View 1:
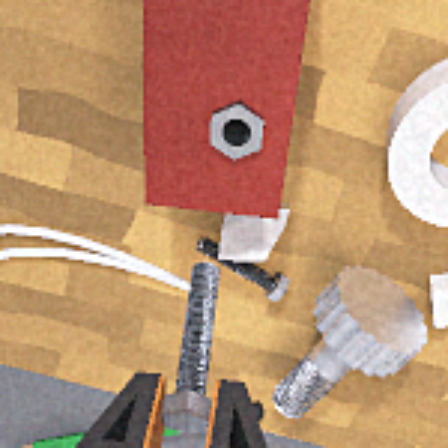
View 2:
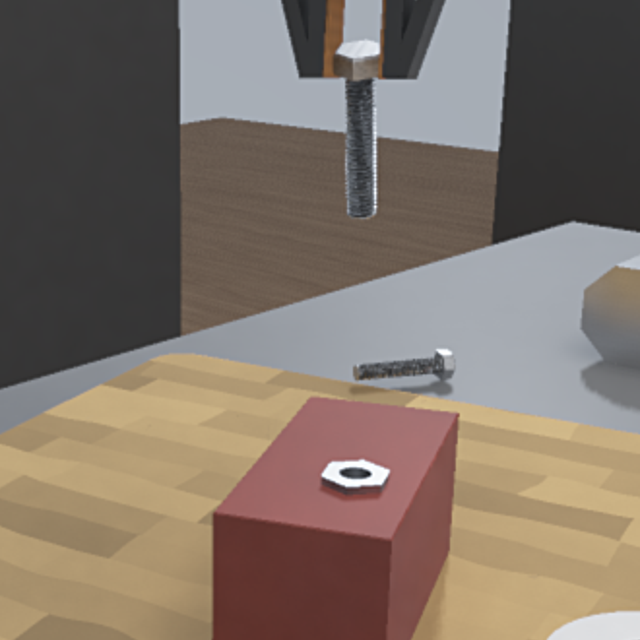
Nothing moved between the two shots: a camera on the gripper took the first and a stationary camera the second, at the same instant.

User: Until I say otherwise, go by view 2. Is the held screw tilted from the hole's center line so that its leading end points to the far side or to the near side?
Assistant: Far side

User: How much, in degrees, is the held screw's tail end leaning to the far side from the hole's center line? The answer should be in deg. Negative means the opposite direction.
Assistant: -15

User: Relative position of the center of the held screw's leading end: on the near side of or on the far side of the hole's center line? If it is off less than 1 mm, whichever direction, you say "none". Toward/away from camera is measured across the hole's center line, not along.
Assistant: Far side

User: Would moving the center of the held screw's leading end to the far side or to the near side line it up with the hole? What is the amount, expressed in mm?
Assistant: Near side, 1.6 mm

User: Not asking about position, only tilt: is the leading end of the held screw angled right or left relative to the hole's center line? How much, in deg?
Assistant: Right, 3 deg

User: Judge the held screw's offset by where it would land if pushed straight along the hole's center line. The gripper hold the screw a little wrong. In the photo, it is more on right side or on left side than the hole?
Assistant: Left side

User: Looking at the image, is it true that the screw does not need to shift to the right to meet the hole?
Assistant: No
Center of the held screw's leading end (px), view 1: [206, 269]
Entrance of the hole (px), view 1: [236, 132]
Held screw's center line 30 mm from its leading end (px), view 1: [189, 399]
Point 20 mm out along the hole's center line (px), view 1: [229, 175]
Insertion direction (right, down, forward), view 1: [0.11, -0.75, 0.65]
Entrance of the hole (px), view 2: [355, 473]
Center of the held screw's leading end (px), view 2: [361, 213]
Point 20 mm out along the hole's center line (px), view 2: [359, 387]
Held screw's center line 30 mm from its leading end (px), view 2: [360, 74]
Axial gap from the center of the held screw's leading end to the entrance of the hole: 57.7 mm
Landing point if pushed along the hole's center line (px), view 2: [350, 470]
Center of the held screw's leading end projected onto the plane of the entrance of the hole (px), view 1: [231, 127]
